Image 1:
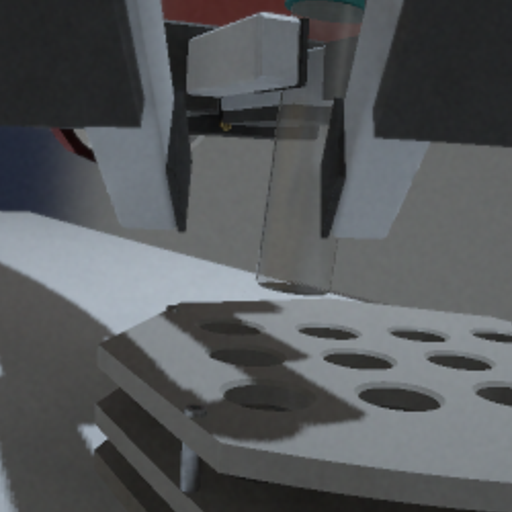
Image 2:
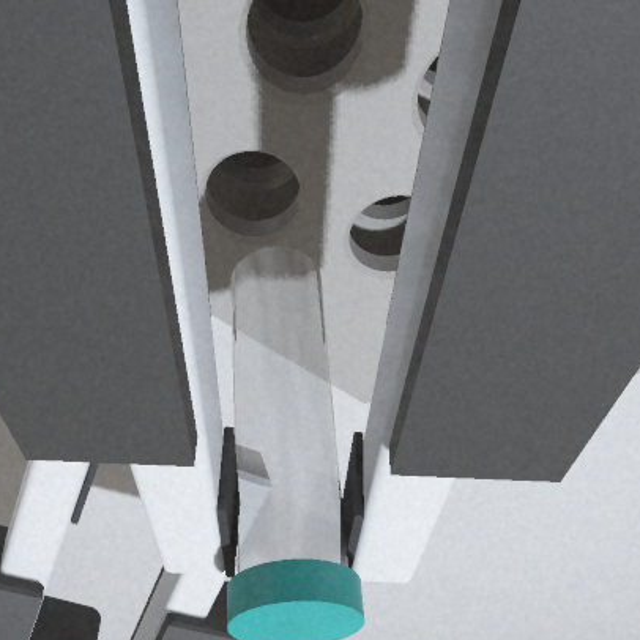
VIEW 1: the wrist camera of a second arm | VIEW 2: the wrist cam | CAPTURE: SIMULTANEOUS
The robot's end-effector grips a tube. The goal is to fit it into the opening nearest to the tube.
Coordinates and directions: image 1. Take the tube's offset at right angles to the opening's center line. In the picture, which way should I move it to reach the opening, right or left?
left

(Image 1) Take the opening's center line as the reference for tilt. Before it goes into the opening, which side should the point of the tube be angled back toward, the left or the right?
It should be angled back toward the right.

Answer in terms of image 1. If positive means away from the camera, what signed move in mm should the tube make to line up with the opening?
-4.6 mm
